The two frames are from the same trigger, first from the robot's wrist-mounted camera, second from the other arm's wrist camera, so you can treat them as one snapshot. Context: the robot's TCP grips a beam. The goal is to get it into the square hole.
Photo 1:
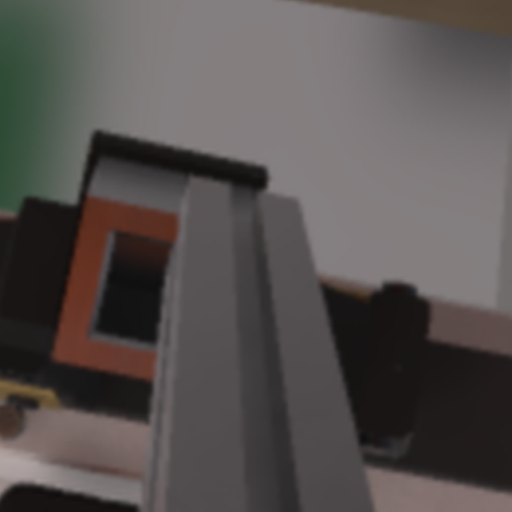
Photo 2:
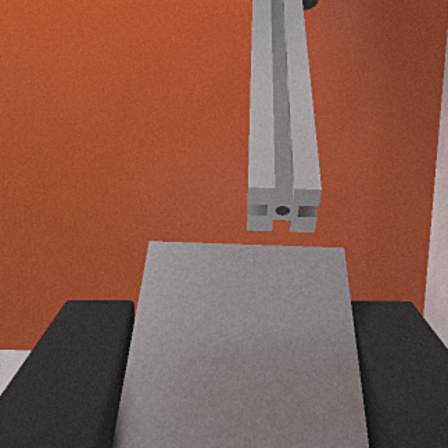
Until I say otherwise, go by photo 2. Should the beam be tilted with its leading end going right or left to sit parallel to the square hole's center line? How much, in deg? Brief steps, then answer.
Leading end at [282, 210]
50 mm back along its center line: [276, 14]
If it were straight, that would be at [276, 14]
The difference has a component of 0.7 px left
At about 4.76 px/mm, that's 0.7 / 4.76 = 0.1 mm
Its rear end leans asin(0.1 / 50) = 0° that way
So: 0 degrees
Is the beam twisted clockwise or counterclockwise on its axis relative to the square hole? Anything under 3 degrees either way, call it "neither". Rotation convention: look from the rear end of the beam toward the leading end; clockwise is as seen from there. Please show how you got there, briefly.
Across its leading end, its midline runs from [247, 209] to [318, 211]
Matched to the square hole, that would run from [247, 209] to [318, 211]
So it's rolled about 0°
So: neither
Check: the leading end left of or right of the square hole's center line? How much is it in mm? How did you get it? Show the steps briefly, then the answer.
Leading end at [282, 210], square hole at [245, 294]
Gap along the axis ≈ 19.4 mm
Pushed straight in, it lands at [287, 349]
Its miss has a component of 41.6 px right
Scale that way ≈ 9.23 px/mm
Offset = 41.6 / 9.23 = 4.5 mm
So: right, 4.5 mm
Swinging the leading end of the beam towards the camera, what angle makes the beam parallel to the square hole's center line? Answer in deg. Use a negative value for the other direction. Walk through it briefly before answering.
Leading end at [282, 210]
50 mm back along its center line: [276, 14]
If it were straight, that would be at [276, 14]
The difference has a component of 0.1 px closer to the camera
At about 3.96 px/mm, that's 0.1 / 3.96 = 0.0 mm
Its rear end leans asin(0.0 / 50) = 0° that way
So: 0
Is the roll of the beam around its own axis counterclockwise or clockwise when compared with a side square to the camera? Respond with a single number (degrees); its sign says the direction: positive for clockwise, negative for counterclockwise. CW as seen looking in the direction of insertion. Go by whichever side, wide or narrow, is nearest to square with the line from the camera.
-4
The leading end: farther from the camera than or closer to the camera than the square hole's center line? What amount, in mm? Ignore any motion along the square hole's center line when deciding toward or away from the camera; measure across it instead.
farther, 12.3 mm
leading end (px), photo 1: [231, 240]
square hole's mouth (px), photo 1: [155, 296]
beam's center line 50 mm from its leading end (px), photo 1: [241, 445]
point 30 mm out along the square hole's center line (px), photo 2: [250, 97]
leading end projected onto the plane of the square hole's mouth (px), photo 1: [228, 194]
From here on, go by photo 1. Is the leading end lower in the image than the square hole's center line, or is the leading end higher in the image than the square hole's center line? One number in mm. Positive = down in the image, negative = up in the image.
-10.6
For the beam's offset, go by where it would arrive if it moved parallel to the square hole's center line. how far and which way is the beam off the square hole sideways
7.6 mm right
